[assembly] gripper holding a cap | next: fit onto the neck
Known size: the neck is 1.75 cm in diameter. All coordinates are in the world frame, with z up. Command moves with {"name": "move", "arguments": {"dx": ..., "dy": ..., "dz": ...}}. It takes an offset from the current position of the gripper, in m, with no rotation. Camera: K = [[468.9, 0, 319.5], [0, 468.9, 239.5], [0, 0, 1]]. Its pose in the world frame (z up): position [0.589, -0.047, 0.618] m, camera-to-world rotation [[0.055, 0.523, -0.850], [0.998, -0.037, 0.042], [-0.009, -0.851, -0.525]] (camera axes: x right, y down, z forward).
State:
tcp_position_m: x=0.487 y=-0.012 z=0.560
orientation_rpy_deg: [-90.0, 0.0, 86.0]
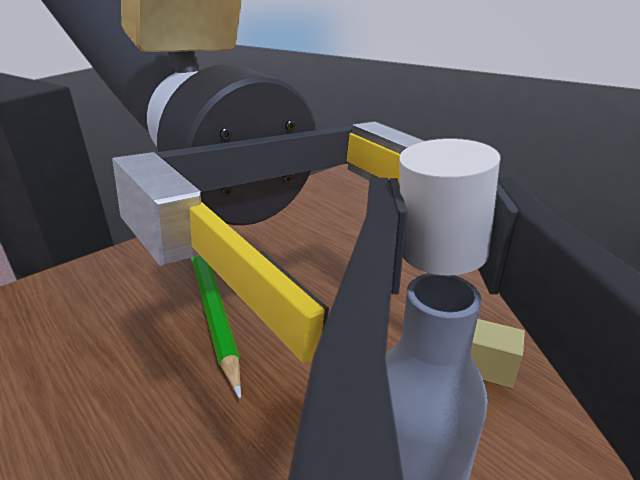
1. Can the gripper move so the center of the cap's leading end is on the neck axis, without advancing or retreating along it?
{"name": "move", "arguments": {"dx": 0.007, "dy": -0.001, "dz": 0.000}}
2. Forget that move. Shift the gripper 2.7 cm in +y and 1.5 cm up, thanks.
{"name": "move", "arguments": {"dx": 0.000, "dy": 0.027, "dz": 0.015}}
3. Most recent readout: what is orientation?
[-90.0, 0.0, 86.0]
